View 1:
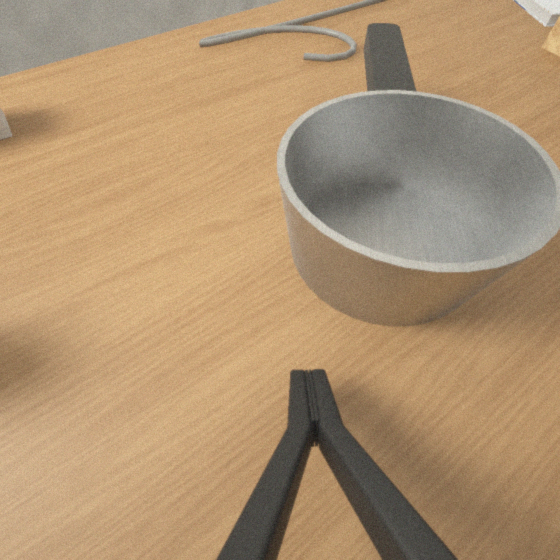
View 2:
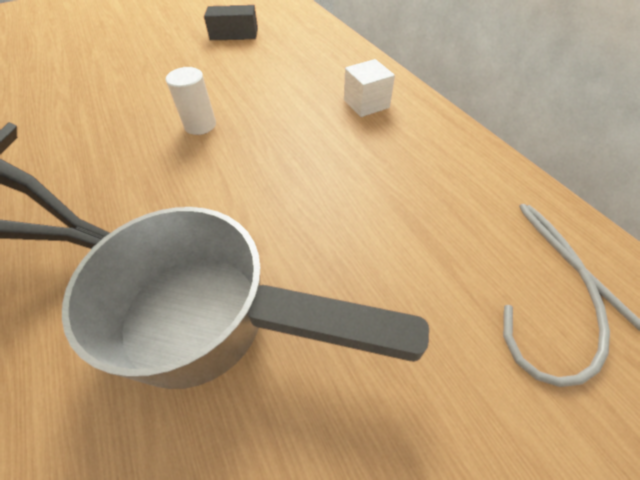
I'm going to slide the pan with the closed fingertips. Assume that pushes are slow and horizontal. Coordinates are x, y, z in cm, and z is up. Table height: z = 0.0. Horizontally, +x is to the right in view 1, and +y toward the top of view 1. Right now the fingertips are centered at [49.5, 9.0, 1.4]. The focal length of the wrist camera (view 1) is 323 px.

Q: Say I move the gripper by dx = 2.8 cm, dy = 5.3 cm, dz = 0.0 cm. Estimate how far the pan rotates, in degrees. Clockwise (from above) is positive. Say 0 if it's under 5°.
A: 0
